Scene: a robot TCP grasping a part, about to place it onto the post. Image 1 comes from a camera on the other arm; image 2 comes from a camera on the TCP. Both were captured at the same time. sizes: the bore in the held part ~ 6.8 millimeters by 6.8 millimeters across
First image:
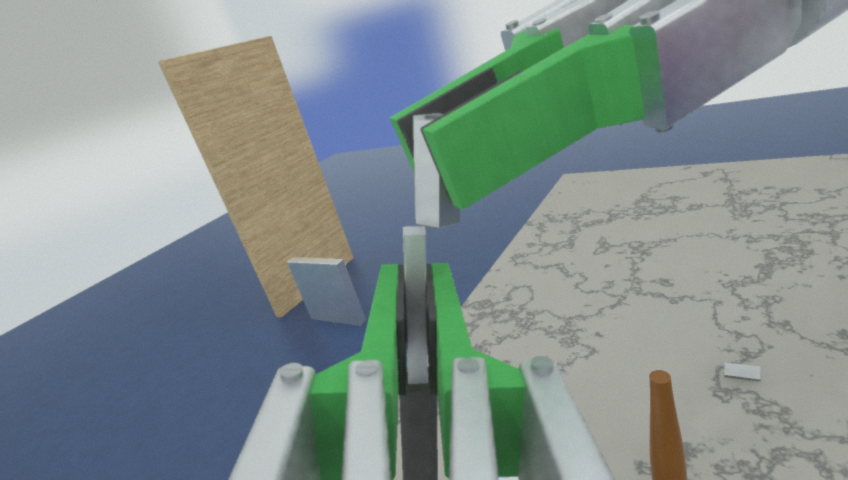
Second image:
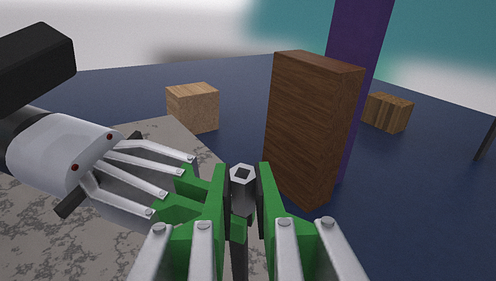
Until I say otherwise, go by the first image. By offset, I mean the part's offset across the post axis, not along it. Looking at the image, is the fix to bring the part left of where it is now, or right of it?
The fix is to bring it left.

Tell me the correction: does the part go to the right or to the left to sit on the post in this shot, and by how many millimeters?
To the left, 6.8 millimeters

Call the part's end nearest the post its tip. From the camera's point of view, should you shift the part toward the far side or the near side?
The near side
